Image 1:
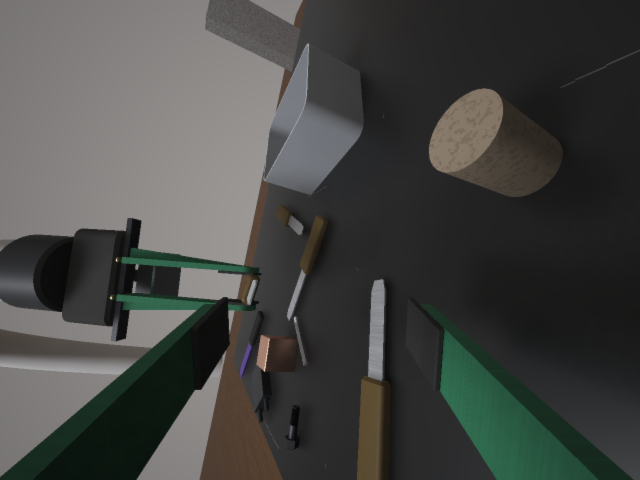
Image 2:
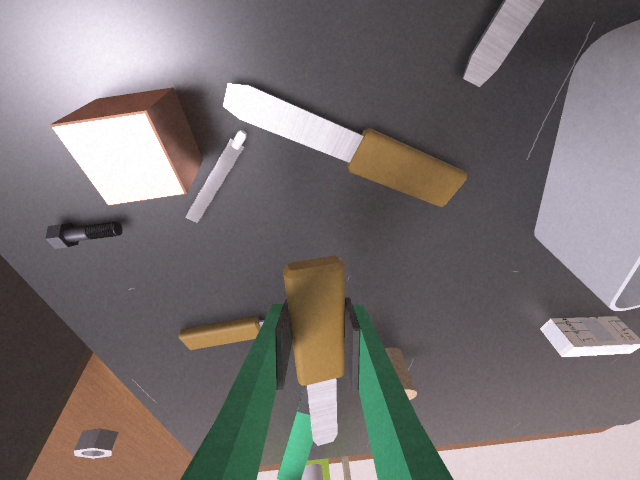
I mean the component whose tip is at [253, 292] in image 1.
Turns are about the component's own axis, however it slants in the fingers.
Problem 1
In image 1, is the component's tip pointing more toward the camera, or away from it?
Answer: Toward

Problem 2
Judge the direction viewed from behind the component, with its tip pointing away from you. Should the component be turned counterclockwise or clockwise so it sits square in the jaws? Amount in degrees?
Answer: Clockwise, 13°

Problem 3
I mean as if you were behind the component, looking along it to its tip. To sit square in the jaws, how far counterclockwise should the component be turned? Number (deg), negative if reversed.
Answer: -13

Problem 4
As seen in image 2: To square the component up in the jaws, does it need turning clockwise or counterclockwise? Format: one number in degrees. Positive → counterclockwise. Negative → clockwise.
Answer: -13
